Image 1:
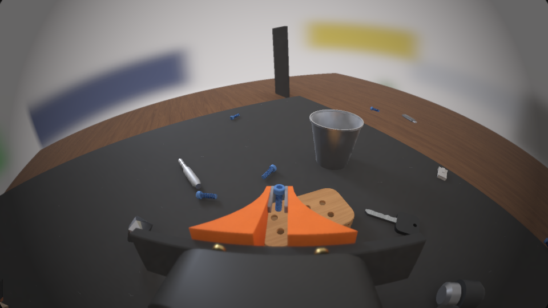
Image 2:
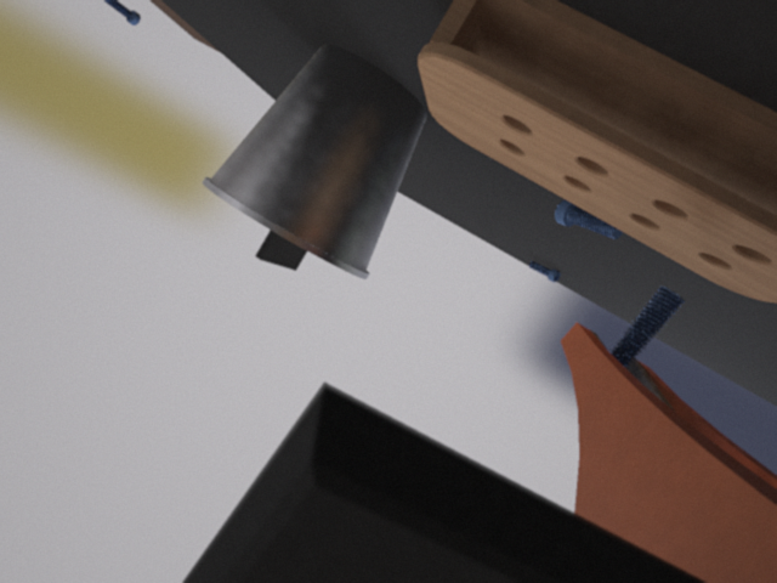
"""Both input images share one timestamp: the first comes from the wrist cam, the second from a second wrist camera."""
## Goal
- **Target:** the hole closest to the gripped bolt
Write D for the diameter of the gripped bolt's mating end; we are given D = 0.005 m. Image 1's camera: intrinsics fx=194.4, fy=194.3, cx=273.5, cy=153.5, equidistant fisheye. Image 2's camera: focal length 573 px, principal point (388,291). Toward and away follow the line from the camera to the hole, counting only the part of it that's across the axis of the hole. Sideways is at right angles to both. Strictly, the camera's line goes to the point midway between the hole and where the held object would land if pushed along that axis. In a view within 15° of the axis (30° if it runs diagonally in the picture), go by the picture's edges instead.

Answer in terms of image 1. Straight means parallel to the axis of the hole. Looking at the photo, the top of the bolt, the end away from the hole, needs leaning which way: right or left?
left

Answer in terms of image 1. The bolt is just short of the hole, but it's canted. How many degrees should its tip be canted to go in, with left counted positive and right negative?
-4.1°

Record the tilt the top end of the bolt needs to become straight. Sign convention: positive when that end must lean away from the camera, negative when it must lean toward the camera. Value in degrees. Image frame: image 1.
-4.8°

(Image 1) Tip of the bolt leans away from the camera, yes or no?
No

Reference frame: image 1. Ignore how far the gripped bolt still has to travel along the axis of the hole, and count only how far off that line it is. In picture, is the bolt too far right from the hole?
Yes

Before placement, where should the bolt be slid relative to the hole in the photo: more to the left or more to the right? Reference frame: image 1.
It should be slid more to the left.
